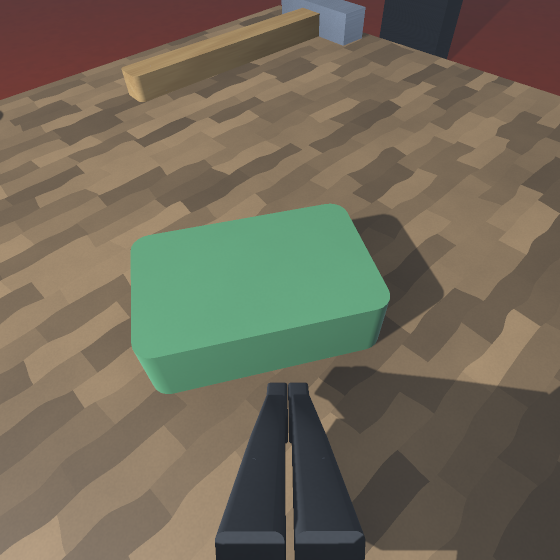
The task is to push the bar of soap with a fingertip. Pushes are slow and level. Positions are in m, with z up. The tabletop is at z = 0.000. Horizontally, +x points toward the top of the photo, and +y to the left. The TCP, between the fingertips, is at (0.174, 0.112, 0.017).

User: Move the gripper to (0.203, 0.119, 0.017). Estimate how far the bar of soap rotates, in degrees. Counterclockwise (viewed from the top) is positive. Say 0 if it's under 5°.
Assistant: 0

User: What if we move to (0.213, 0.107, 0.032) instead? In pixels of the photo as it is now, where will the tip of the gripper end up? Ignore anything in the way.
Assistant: (299, 272)

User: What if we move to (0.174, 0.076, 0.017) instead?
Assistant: (399, 393)

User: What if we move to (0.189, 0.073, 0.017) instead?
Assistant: (400, 351)

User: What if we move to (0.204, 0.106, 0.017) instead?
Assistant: (303, 317)

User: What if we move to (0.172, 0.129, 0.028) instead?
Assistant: (228, 383)

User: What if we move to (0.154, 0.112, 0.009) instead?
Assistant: (288, 467)
